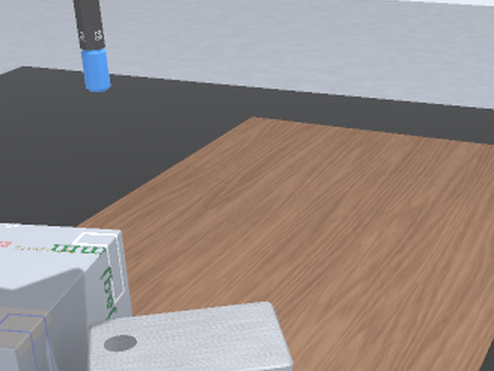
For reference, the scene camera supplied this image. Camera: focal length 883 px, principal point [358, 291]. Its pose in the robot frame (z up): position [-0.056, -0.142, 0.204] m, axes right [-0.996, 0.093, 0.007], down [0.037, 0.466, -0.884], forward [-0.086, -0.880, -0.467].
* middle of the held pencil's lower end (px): [98, 90]
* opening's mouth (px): [120, 343]
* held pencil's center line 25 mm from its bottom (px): [86, 5]
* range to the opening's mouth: 32.5 cm
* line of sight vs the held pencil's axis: 78°
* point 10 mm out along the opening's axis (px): [116, 318]
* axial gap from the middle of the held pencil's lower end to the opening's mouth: 90 mm
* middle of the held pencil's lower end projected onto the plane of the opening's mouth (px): [131, 340]
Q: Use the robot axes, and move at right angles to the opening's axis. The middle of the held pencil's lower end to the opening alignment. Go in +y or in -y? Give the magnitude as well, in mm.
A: +y, 2 mm
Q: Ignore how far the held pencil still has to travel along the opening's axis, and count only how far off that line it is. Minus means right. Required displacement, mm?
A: 4 mm
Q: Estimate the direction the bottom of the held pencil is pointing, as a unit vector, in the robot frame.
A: [-0.02, 0.03, -1.00]
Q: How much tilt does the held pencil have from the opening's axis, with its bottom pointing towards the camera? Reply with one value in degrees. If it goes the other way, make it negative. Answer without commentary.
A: 2
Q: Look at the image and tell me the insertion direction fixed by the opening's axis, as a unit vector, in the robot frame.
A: [0.00, 0.00, -1.00]
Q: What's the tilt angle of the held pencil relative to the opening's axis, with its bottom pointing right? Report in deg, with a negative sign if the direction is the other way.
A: 1
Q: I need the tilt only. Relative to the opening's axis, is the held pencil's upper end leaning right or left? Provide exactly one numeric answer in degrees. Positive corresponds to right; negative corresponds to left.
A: -1
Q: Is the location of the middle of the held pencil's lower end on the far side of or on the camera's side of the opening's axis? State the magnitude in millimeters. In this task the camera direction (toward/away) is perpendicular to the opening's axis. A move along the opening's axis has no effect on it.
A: far side, 1 mm
